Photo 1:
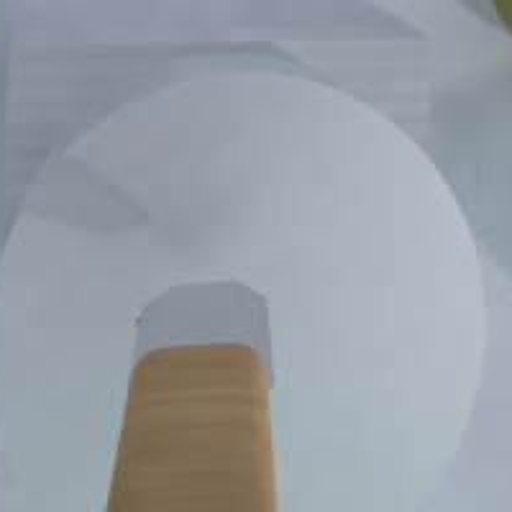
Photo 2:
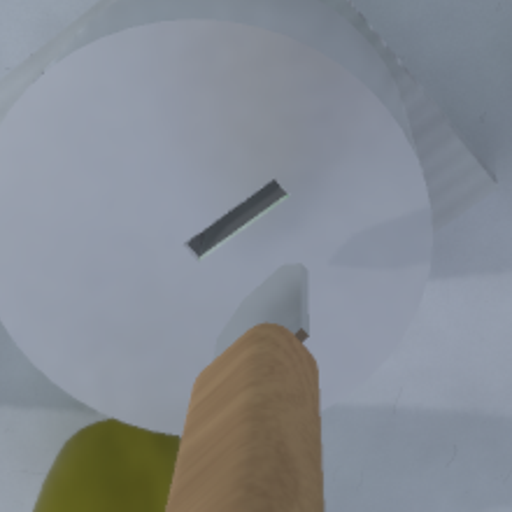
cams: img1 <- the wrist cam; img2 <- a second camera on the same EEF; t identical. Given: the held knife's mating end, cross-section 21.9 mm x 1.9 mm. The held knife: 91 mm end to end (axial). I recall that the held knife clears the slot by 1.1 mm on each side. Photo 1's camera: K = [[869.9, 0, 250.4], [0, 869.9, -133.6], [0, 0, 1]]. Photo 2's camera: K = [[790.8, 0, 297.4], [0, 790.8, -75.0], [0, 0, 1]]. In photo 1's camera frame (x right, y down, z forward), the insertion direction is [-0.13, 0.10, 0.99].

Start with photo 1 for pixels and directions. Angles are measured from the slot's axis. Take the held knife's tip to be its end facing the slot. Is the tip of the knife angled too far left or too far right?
Too far right
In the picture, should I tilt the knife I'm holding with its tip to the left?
Yes
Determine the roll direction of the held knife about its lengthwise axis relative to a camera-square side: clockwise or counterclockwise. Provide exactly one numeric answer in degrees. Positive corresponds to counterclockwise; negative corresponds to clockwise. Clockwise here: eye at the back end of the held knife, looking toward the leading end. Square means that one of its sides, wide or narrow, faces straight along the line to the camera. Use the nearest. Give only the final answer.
6.6
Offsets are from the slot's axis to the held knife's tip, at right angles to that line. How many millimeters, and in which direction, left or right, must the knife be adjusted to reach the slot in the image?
2.6 mm, left
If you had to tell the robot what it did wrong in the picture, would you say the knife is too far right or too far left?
I'd say it's too far right.
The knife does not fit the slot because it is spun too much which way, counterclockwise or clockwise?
counterclockwise
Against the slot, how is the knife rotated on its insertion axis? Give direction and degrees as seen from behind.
Anticlockwise 3.9°
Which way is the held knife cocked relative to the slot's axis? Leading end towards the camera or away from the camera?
Towards
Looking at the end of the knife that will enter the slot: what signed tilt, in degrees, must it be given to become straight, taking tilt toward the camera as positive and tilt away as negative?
-5.0°
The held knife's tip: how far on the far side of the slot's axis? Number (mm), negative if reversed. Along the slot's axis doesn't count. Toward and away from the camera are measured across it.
-10.5
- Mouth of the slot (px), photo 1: (200, 326)
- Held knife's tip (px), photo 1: (206, 285)
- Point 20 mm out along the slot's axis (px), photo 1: (208, 375)
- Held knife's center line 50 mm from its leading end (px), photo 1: (195, 477)
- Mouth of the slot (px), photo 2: (236, 220)
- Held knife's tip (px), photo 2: (264, 284)
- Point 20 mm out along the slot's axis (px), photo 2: (226, 279)
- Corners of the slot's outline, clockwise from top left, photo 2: (186, 244), (274, 180), (286, 195), (198, 259)
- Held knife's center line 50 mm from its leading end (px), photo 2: (248, 459)
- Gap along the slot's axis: 8.9 mm
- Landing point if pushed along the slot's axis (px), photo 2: (266, 257)
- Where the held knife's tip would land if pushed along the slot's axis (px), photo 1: (202, 267)
